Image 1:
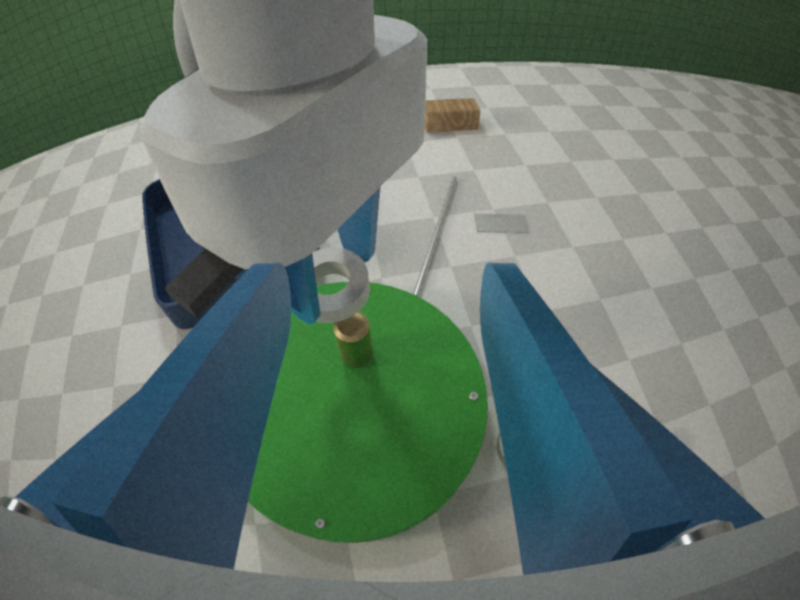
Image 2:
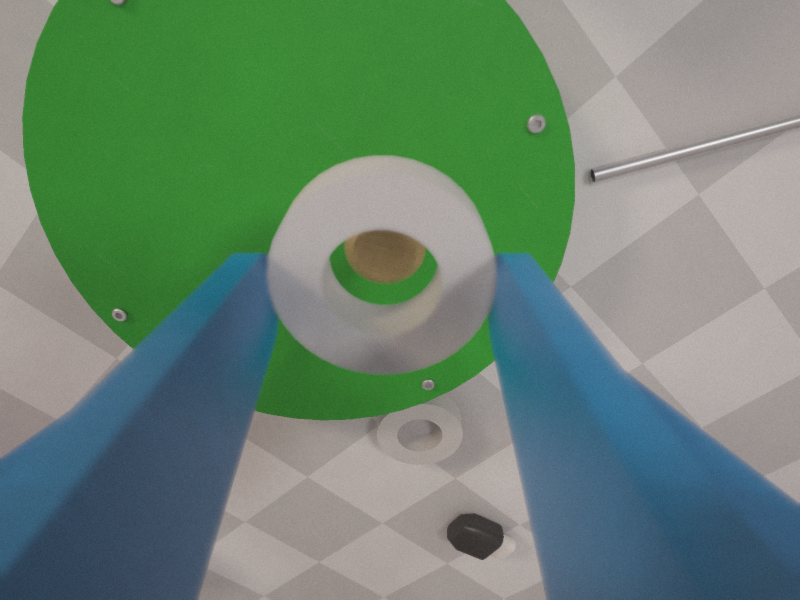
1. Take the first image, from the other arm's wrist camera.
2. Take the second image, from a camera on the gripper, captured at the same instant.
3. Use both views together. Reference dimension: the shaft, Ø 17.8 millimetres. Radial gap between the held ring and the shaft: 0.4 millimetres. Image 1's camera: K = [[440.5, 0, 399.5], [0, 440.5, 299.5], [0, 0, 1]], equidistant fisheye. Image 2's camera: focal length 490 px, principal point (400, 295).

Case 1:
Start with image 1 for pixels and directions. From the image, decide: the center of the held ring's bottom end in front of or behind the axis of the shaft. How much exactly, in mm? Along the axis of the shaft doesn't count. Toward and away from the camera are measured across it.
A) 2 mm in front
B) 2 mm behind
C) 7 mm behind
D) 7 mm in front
C
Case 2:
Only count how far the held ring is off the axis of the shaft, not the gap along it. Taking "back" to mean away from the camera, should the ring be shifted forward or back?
forward
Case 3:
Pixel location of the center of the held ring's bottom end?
(331, 290)
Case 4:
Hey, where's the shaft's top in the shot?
(350, 324)
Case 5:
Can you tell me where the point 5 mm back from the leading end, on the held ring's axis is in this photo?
(330, 283)
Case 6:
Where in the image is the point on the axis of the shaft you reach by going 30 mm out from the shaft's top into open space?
(344, 288)
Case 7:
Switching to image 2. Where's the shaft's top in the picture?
(384, 252)
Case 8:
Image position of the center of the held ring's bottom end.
(383, 258)
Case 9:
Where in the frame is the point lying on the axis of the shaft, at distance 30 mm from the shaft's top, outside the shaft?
(378, 333)
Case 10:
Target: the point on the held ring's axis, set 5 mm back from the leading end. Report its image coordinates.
(382, 272)
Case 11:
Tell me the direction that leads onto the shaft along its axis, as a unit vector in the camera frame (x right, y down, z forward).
[0.01, -0.52, 0.86]
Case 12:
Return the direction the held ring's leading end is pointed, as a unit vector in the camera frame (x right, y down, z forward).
[0.00, -0.51, 0.86]
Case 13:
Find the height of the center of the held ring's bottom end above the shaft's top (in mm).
21 mm
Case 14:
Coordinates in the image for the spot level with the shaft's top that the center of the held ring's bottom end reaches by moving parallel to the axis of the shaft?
(387, 213)
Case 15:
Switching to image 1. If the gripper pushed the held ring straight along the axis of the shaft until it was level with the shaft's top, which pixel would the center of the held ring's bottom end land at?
(337, 314)
